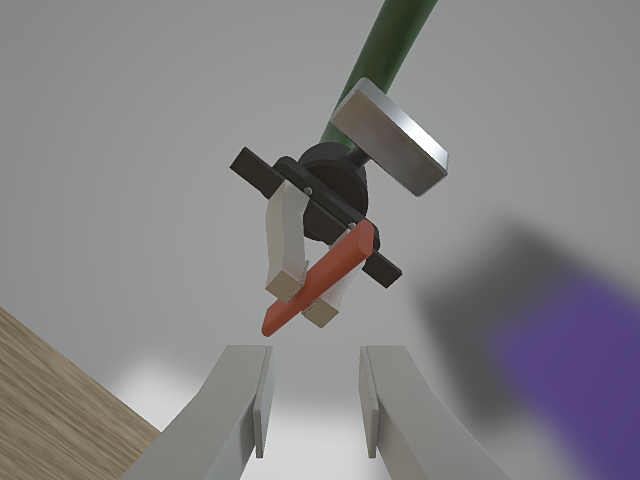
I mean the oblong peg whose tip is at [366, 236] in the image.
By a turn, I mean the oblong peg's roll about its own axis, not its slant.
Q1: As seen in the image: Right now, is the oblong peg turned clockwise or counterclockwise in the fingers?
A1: counterclockwise

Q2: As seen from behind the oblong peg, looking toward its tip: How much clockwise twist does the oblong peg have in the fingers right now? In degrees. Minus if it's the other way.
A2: 10
